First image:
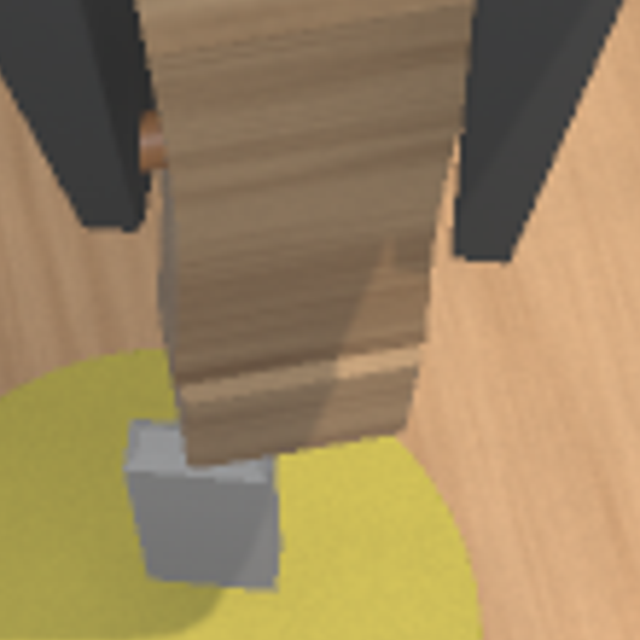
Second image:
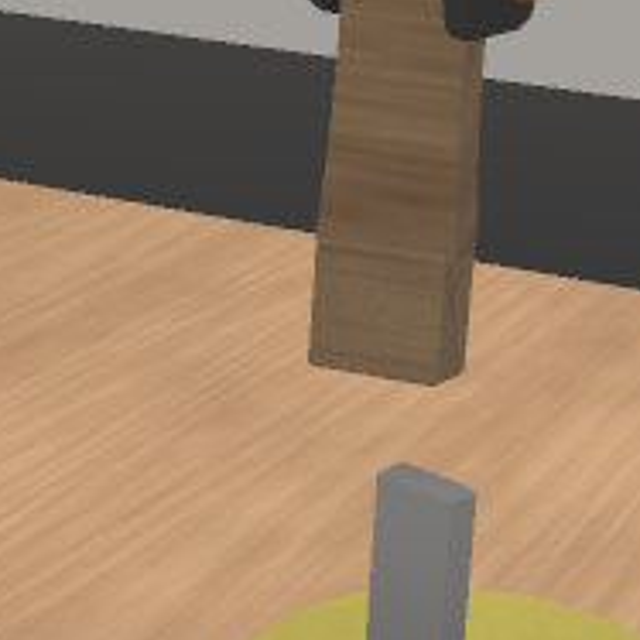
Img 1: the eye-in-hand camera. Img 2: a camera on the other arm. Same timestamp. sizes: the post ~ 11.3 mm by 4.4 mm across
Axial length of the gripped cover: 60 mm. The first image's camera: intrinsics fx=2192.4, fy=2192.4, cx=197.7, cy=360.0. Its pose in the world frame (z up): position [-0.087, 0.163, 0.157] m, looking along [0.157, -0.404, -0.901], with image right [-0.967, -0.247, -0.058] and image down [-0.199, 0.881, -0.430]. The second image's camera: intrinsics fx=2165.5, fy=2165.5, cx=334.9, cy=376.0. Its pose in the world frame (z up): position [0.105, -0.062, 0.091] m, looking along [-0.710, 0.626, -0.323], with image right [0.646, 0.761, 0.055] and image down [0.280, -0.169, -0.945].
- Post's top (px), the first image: (197, 445)
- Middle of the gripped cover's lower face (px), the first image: (286, 394)
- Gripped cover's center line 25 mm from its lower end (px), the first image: (295, 258)
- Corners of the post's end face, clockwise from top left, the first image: (141, 426), (257, 437), (254, 463), (137, 452)
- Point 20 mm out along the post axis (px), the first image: (181, 331)
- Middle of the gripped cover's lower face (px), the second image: (386, 369)
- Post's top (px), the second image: (427, 475)
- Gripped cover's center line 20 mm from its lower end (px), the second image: (399, 197)
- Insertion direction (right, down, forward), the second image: [-0.06, 0.94, 0.32]
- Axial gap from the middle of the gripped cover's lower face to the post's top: 10.9 mm
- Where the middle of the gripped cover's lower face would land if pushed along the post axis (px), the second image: (380, 458)
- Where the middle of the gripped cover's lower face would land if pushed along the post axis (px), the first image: (289, 453)

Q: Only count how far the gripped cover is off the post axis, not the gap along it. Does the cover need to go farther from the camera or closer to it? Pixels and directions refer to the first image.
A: Farther from the camera, by 1.4 mm.

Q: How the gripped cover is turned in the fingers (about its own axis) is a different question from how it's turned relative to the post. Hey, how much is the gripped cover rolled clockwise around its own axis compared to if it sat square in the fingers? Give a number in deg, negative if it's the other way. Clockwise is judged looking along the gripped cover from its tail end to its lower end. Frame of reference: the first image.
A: -17

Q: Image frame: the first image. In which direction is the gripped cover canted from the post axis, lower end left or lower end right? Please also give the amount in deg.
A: Left, 2 deg

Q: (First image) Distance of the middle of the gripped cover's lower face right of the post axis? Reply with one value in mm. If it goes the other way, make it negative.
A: 7.0

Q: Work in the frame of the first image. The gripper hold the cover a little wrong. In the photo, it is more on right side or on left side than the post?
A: Right side

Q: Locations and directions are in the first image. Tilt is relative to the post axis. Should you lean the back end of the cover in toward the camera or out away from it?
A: away

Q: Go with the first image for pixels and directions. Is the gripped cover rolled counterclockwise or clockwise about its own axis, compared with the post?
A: Counterclockwise

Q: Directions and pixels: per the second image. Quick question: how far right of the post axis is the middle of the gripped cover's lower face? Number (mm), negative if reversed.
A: -5.6

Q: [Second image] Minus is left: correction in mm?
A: 5.6 mm
